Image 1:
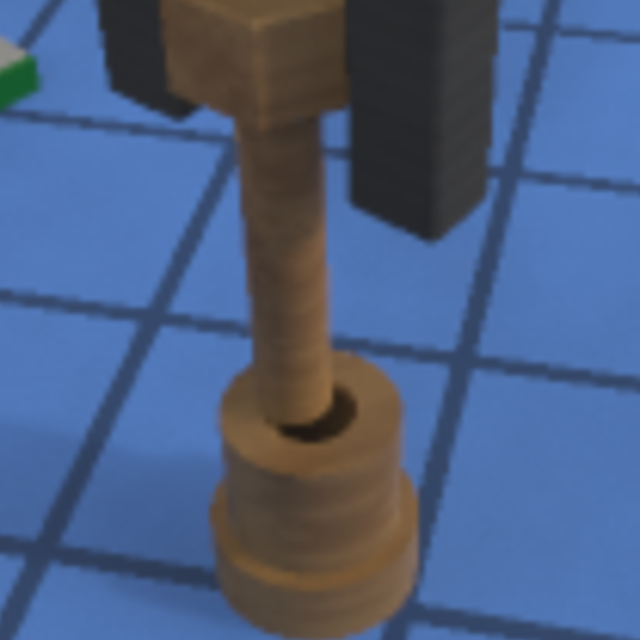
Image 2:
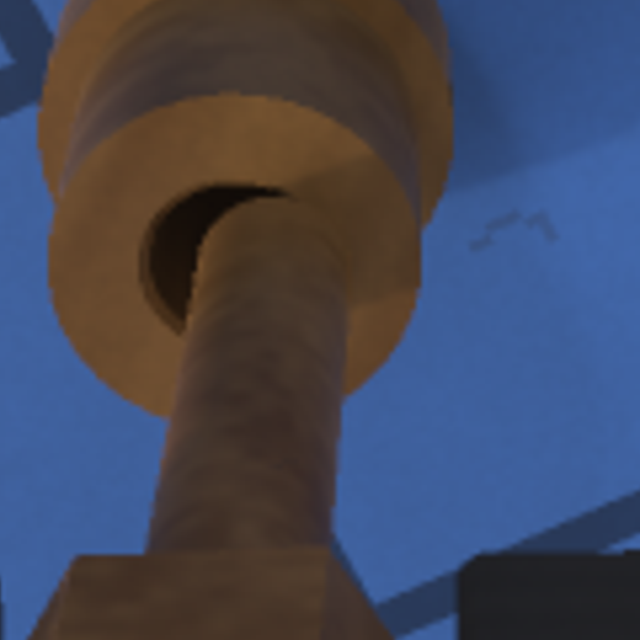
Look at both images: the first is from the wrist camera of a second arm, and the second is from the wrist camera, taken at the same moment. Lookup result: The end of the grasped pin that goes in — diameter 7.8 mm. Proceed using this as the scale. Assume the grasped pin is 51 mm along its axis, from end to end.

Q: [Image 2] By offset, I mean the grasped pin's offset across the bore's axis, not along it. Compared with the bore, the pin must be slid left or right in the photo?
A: Left
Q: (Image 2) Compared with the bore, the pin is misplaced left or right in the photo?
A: Right
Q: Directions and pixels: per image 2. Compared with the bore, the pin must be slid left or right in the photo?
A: Left
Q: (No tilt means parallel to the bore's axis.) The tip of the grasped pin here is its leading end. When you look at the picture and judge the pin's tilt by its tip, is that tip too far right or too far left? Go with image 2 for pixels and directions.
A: The tip is too far right.
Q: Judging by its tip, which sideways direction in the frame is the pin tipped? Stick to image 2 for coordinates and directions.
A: Right
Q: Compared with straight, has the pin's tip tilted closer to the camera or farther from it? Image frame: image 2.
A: Farther from the camera.
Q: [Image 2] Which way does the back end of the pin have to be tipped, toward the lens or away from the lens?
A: Away from the lens
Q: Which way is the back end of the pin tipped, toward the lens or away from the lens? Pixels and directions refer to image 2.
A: Toward the lens
